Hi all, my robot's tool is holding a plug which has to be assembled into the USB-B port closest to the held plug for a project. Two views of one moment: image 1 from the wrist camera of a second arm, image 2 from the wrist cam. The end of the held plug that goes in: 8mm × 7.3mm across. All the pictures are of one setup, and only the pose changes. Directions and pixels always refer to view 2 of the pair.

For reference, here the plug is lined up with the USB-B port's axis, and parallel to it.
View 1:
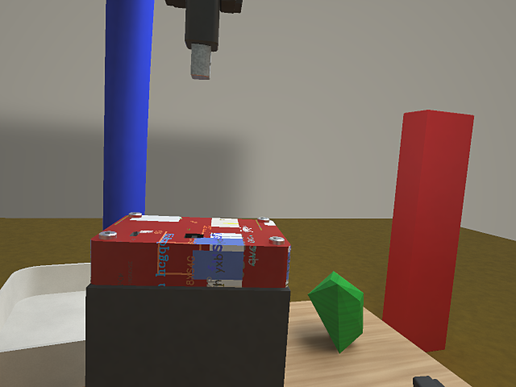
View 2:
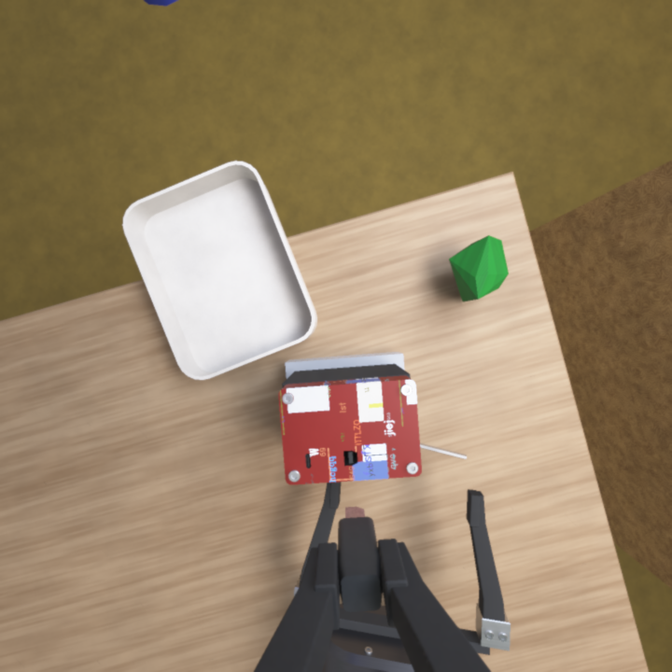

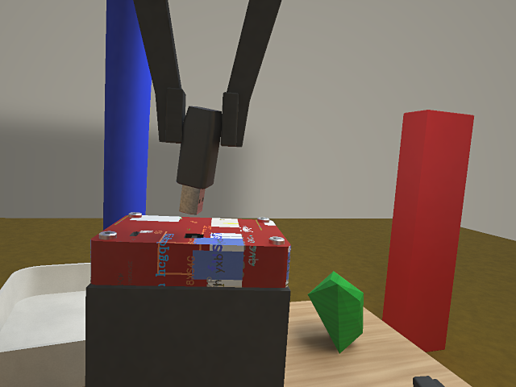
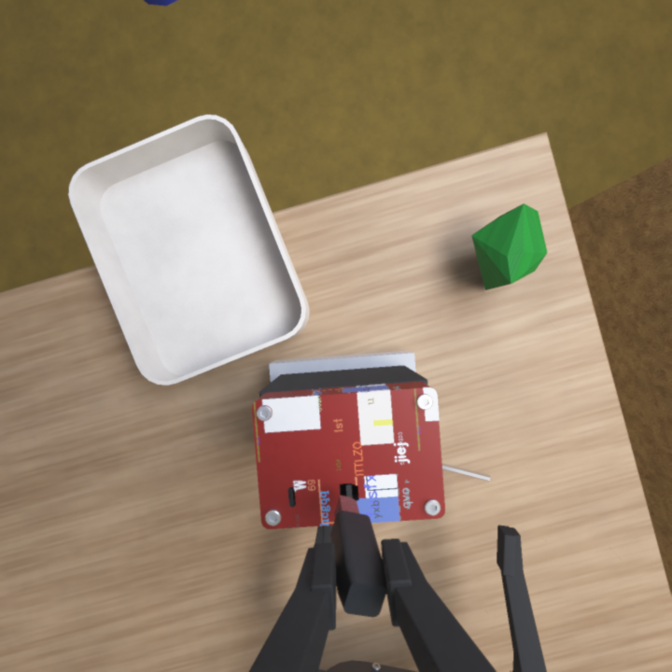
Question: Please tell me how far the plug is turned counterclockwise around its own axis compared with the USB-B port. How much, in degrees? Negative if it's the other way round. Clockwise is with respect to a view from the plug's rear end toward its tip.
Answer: -19

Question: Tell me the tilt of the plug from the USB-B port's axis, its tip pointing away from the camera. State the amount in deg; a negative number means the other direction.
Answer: -9

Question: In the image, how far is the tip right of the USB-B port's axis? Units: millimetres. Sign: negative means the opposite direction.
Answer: -2
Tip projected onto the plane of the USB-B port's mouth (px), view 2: (345, 493)
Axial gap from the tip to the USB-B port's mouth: 10 mm

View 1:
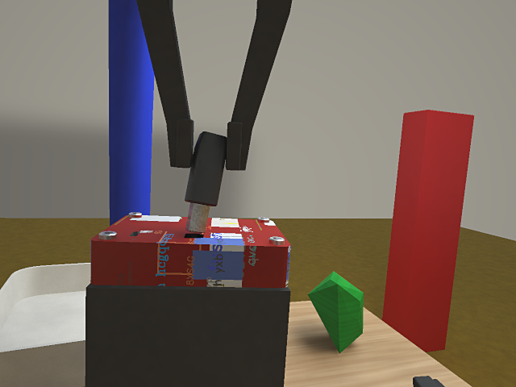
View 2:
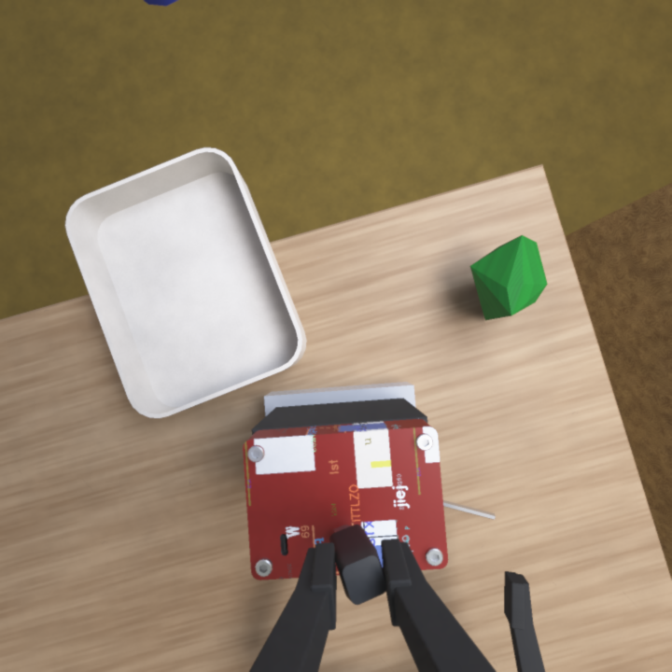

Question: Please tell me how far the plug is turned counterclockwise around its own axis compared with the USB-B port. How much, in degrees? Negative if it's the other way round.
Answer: 14

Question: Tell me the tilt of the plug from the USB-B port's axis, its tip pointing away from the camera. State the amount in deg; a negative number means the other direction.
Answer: 11

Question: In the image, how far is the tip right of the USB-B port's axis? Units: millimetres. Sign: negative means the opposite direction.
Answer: 0
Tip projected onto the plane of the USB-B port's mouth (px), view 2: (345, 534)
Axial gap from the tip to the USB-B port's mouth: 1 mm

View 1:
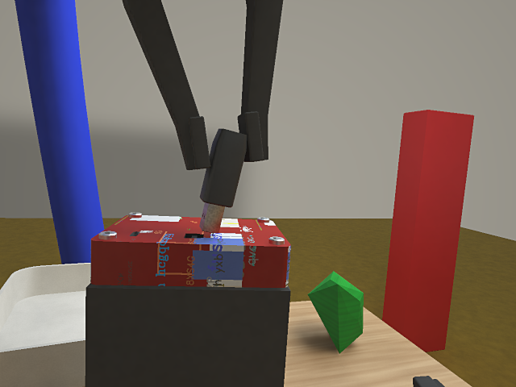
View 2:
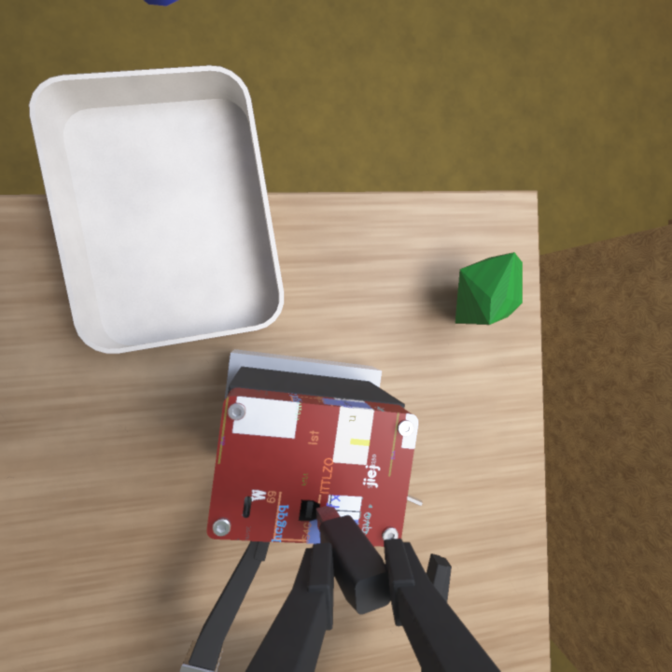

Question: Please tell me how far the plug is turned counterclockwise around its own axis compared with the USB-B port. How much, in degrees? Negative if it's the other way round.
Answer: 12

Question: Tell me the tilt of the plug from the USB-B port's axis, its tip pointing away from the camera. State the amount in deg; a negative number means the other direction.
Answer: -3

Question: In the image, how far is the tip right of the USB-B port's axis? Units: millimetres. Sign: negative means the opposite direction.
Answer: 6
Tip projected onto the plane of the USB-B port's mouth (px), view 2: (324, 512)
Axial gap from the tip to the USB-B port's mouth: 3 mm

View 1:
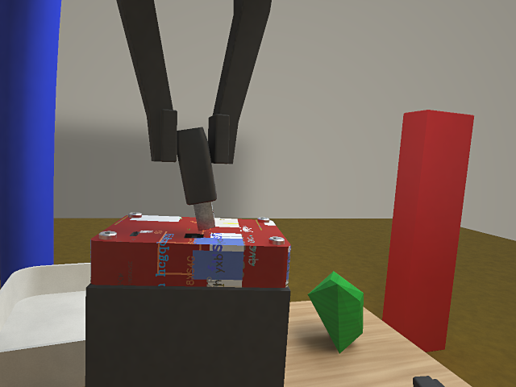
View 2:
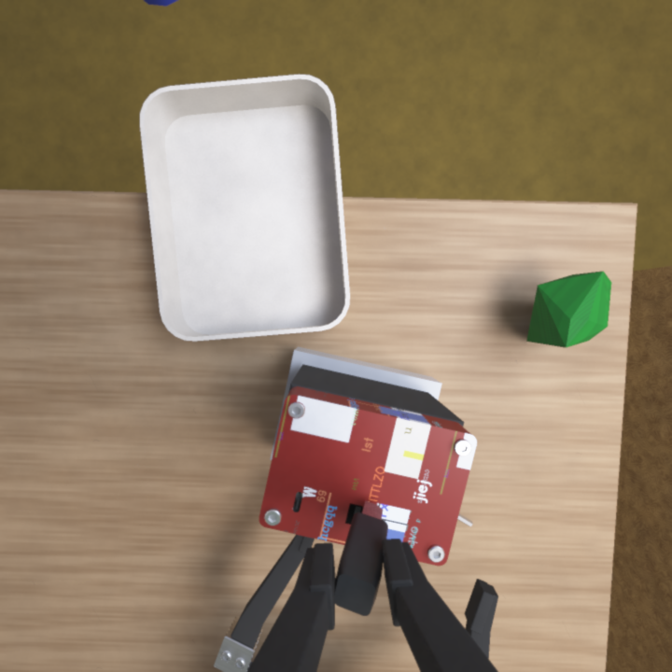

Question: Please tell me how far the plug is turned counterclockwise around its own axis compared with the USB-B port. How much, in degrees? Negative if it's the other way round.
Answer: 1

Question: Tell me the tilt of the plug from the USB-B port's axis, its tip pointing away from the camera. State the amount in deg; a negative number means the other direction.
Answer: 0

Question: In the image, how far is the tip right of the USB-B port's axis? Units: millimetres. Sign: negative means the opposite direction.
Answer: 6
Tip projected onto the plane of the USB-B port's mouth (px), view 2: (371, 508)
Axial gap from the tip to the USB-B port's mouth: 3 mm
